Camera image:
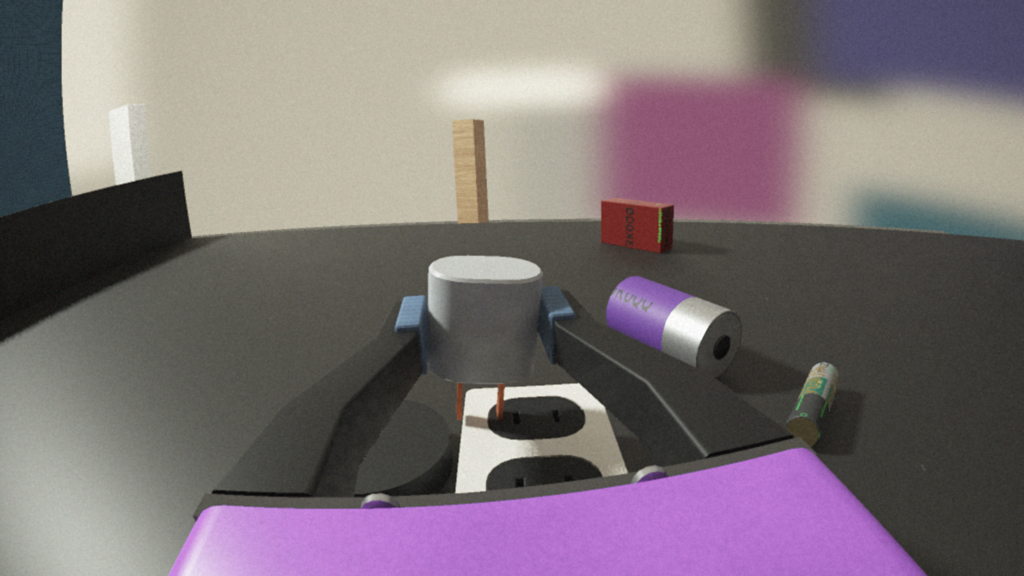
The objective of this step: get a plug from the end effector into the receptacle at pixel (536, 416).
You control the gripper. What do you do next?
Tilt the plug's back end 6 degrees to the left, pivoting on its tip. Turn it 5 degrees clockwise, as seen from its back end. Shift the plug 17.9 mm to the right and 1.1 mm toward the viewer. Then slide it straight in.

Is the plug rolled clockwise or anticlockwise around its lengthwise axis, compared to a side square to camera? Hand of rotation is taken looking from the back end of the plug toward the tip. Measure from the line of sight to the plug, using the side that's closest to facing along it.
Anticlockwise

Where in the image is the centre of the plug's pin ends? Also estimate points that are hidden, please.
(479, 415)

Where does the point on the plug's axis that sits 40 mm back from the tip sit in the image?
(484, 296)

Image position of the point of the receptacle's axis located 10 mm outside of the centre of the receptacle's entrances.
(535, 389)

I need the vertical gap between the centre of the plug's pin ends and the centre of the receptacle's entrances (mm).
0.9 mm

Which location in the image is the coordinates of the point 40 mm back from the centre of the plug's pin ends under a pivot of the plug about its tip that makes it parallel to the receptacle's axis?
(469, 295)

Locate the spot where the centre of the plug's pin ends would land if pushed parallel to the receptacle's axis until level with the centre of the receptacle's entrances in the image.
(479, 417)
